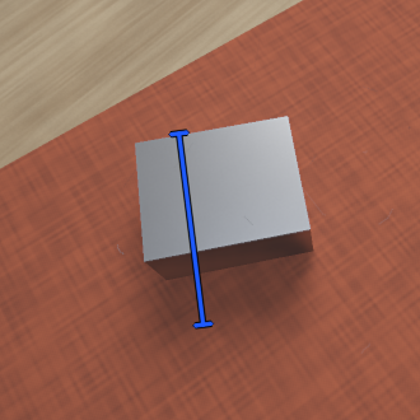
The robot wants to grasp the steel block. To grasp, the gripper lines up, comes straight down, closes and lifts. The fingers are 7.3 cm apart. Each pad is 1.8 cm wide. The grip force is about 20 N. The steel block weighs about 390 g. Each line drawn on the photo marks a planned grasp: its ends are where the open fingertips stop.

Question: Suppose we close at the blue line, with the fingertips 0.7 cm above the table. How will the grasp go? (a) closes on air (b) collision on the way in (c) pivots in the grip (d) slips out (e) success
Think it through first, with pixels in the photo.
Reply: Open fingertips: (178, 133) and (203, 324)
Way in: clear.
The fingers overlap it by 1.5 cm from their tips.
Width at the pads: 4.3 cm
Once gripped, the pads press on it head-on.
Weight: about 390 g
Center of mass: (226, 198), 1.4 cm horizontally from the middle of where it's gripped
The pads can hold that.
Answer: e
